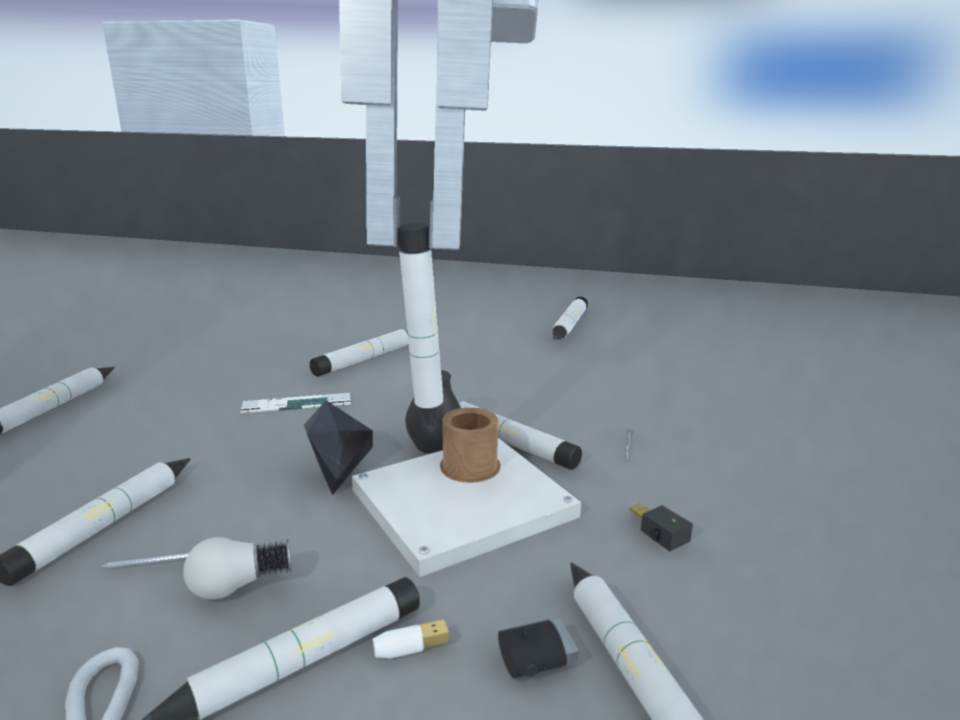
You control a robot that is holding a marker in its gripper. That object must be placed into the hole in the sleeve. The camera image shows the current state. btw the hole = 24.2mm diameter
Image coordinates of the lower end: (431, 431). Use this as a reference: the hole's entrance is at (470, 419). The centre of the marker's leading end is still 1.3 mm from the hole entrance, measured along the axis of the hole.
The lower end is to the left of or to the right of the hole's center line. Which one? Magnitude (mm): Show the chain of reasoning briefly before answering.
Lower end at (431, 431), hole at (470, 419)
Gap along the axis ≈ 1.3 mm
Pushed straight in, it lands at (431, 433)
Its miss has a component of 38.7 px to the left
Scale that way ≈ 1.66 px/mm
Offset = 38.7 / 1.66 = 23.3 mm
=> 23.3 mm left
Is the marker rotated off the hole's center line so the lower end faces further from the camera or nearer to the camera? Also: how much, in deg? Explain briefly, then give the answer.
If it were straight, the marker would be seen about 62° from end-on
It's seen about 59° from end-on
Its rear end leans 62 - 59 = 3° nearer to the camera, so its lower end points further from the camera
=> 3° further
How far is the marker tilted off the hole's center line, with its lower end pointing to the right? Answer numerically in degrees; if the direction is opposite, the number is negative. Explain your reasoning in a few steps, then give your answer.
Lower end at (431, 431)
50 mm back along its center line: (424, 355)
If it were straight, that would be at (430, 352)
The difference has a component of 5.2 px to the left
At about 1.79 px/mm, that's 5.2 / 1.79 = 2.9 mm
Its rear end leans asin(2.9 / 50) = 3° that way, so its lower end points to the right
=> 3
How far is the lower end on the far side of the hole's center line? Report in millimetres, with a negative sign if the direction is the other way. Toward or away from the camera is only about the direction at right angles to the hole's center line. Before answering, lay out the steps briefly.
Lower end at (431, 431), hole at (470, 419)
Gap along the axis ≈ 1.3 mm
Pushed straight in, it lands at (431, 433)
Its miss has a component of 13.3 px nearer to the camera
Scale that way ≈ 0.77 px/mm
Offset = 13.3 / 0.77 = 17.3 mm
=> -17.3
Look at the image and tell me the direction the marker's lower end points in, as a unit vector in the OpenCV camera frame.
[0.05, 0.90, 0.44]
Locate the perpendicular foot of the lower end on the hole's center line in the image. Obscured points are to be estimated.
(470, 417)
